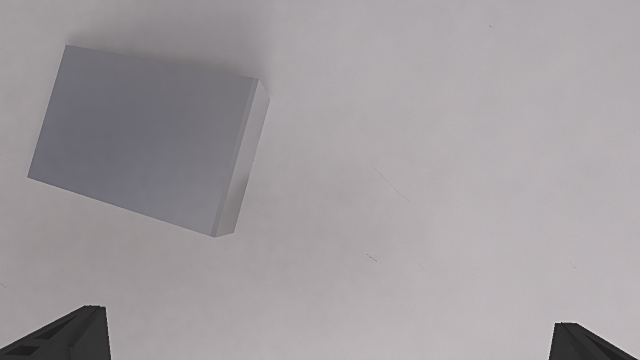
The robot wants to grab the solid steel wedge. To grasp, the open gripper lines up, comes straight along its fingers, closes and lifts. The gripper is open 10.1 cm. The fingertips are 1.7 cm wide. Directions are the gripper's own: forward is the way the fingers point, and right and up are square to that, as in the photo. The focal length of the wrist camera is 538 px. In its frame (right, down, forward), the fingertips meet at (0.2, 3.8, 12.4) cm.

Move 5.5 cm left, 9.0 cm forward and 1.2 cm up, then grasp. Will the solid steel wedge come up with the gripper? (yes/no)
no

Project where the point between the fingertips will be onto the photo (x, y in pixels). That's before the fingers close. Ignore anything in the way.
(187, 176)

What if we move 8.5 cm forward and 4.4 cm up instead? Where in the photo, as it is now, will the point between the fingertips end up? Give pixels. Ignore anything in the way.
(334, 99)

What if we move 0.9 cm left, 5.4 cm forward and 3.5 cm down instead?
(302, 339)
